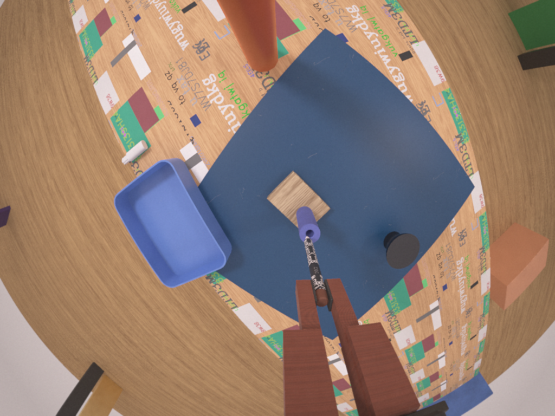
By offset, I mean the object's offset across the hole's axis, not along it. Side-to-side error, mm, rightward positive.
-4 mm

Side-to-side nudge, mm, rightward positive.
4 mm
